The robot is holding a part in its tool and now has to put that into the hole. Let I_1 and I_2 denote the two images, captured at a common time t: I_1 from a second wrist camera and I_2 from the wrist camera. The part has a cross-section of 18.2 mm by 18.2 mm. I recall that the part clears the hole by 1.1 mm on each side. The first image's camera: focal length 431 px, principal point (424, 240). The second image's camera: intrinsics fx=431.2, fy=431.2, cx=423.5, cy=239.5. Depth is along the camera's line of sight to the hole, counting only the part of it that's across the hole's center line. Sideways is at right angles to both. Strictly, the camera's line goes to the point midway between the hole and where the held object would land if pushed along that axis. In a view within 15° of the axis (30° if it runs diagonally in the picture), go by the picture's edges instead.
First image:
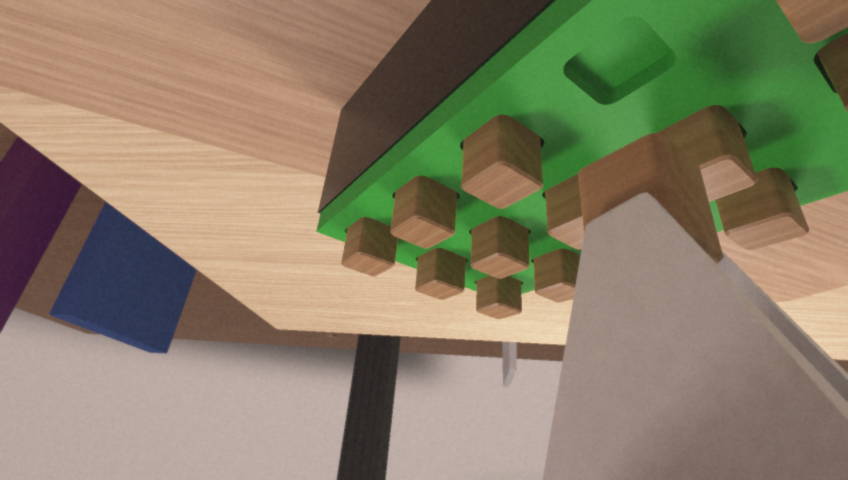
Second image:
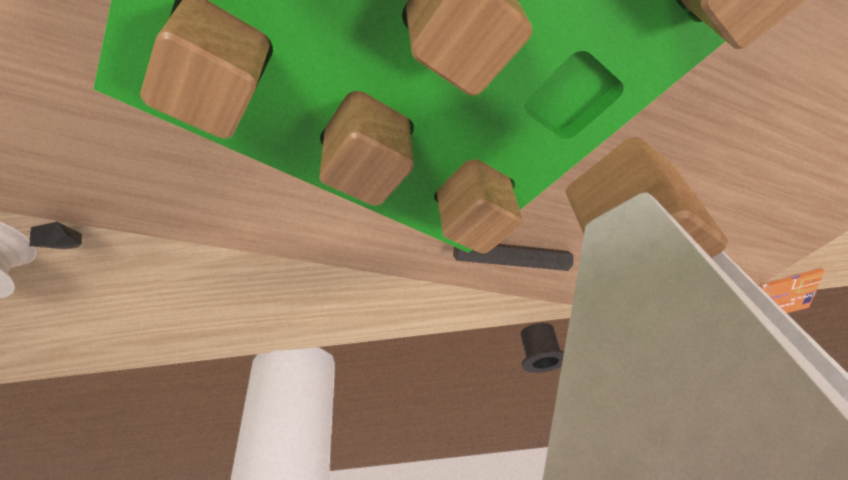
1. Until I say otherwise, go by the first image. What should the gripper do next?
It's lined up and straight, so slide it straight in.

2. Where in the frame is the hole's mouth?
(618, 65)

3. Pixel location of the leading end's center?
(636, 168)

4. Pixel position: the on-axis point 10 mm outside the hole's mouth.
(623, 95)

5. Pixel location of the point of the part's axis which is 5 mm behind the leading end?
(640, 188)

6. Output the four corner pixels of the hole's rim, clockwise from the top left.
(556, 69), (635, 9), (682, 61), (605, 109)

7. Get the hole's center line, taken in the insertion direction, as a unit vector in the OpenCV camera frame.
[0.08, -0.88, 0.47]

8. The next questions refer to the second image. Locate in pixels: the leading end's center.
(619, 179)

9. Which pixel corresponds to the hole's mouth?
(573, 98)

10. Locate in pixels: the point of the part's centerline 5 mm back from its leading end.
(628, 195)

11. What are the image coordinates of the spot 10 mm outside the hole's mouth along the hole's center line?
(585, 120)

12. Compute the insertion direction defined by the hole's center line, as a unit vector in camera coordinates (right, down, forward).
[-0.08, -0.76, 0.65]

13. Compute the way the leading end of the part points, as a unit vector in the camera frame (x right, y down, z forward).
[-0.08, -0.76, 0.65]

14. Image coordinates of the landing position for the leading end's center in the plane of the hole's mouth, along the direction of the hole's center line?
(574, 99)

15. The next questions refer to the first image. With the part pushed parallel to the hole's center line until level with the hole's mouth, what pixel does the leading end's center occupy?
(617, 64)
